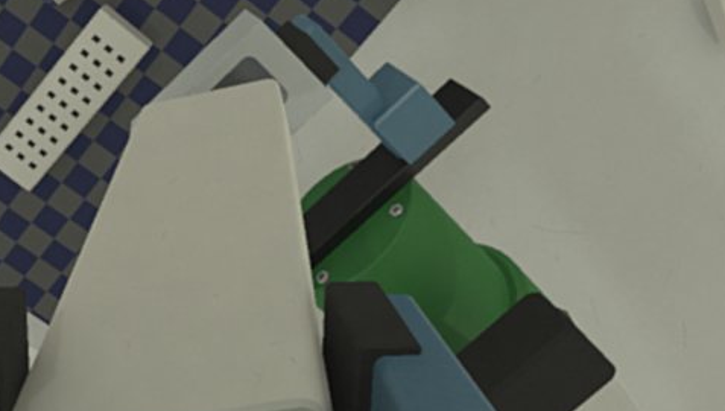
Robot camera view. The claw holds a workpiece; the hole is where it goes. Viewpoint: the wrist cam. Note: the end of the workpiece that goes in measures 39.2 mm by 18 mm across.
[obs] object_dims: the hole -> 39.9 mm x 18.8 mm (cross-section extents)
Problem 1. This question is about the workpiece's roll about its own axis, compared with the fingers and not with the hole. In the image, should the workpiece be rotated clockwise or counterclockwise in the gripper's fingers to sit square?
clockwise

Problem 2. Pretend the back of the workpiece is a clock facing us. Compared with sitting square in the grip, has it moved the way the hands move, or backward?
It has moved backward, 14°.

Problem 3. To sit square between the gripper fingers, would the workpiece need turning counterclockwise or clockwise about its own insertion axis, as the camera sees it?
Clockwise

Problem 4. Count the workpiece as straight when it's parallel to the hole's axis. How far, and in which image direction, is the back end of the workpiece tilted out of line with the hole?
7° to the left

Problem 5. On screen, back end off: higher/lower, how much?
Lower, 6°

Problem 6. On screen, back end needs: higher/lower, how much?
Higher, 6°

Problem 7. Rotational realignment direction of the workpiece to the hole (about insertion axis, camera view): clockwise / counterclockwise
counterclockwise

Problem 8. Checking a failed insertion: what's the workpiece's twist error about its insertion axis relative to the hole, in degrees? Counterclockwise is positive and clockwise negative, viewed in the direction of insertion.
-31°

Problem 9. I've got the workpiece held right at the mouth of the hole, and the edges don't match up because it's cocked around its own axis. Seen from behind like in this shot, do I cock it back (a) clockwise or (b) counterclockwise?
b

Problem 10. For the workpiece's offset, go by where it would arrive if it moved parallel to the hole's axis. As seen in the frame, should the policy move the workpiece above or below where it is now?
Below

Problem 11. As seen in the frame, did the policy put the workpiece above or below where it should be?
Above

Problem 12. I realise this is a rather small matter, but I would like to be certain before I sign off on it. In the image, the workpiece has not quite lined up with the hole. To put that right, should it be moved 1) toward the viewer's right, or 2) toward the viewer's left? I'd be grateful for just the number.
1

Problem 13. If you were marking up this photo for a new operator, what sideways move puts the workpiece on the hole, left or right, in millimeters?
Right, 3.8 mm

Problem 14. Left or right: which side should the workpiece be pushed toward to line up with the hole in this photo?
right
